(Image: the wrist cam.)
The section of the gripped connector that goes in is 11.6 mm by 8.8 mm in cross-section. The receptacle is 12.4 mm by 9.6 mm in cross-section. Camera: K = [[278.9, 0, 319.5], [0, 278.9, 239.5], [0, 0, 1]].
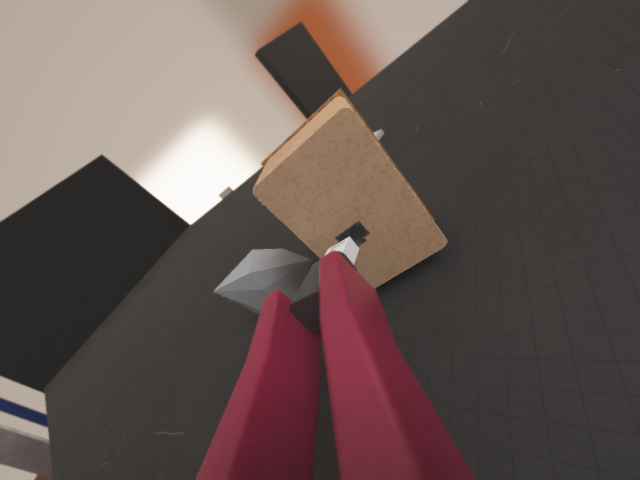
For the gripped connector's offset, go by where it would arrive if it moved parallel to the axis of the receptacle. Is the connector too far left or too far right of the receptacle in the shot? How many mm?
Left, 5 mm
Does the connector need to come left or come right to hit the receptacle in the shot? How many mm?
Right, 5 mm
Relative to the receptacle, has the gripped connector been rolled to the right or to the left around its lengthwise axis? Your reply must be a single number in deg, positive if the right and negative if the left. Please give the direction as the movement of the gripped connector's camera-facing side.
0
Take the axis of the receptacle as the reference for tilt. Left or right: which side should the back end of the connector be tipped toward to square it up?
Right
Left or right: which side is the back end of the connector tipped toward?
Left
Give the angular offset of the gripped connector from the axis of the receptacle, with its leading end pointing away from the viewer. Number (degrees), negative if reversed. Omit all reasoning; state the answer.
+6
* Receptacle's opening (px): [352, 235]
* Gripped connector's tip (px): [343, 248]
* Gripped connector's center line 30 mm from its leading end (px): [323, 294]
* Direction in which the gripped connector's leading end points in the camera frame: [0.29, -0.47, 0.83]
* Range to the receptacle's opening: 12.6 cm
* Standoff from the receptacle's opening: 1.1 cm
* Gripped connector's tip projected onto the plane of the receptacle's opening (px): [341, 234]
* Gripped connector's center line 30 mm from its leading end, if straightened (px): [350, 300]
